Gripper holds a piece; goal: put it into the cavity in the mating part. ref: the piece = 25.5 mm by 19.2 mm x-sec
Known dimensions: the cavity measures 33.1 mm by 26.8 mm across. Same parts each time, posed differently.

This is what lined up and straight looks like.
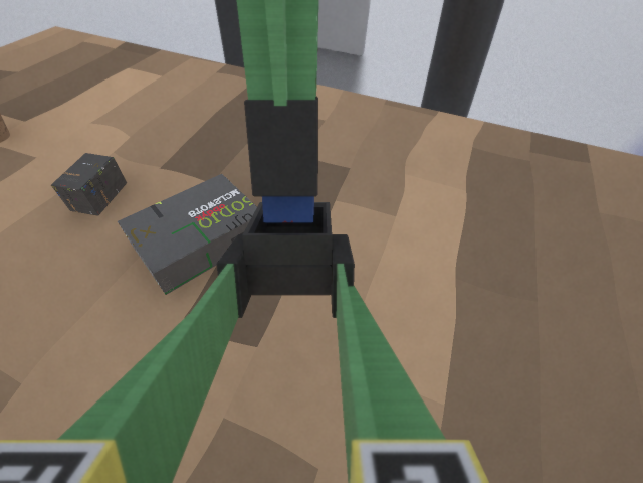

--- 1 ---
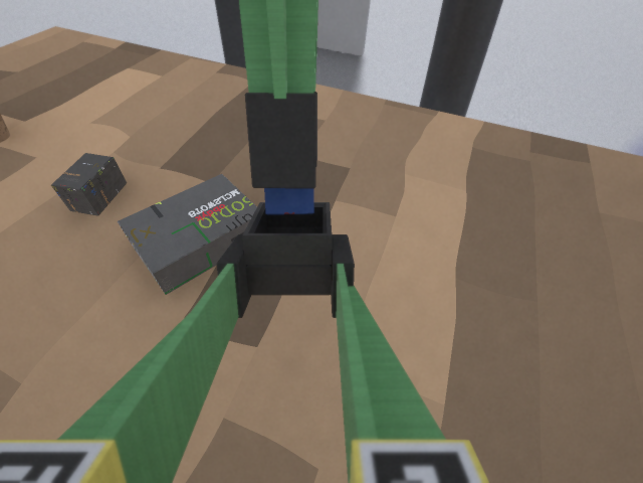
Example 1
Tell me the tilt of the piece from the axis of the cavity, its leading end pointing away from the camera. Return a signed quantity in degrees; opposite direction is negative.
0
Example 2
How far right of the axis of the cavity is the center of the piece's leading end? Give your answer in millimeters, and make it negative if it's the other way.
-0.4
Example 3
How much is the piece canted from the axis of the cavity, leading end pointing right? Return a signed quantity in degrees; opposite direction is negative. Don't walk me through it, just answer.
0
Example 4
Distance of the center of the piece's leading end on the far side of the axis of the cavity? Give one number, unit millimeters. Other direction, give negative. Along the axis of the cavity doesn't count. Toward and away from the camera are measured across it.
+4.9
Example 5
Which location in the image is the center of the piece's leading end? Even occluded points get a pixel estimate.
[290, 204]
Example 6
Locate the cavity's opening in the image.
[291, 216]
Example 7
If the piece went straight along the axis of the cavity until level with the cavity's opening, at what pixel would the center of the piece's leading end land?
[290, 212]
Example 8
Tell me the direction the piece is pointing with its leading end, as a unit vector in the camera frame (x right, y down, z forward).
[-0.01, 0.91, 0.42]

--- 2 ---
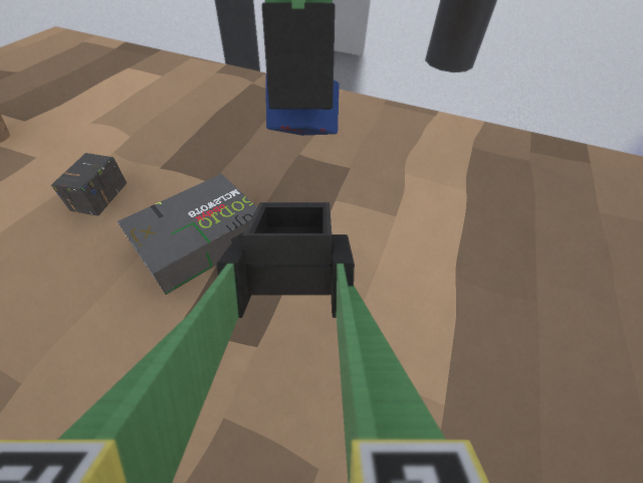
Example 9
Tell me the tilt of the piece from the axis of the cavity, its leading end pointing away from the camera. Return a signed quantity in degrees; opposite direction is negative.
-13
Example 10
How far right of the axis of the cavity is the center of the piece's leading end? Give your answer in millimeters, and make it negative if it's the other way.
+6.1
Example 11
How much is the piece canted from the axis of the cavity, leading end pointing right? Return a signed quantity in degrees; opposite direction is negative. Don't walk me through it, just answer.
-2
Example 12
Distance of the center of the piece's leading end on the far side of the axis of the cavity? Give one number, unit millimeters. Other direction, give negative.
+14.2
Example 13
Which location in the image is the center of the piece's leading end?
[303, 131]
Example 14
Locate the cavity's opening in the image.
[291, 216]
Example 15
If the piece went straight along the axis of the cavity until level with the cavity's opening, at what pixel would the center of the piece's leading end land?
[305, 205]
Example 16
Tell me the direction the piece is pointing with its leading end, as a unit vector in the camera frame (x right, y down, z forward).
[-0.02, 0.98, 0.20]
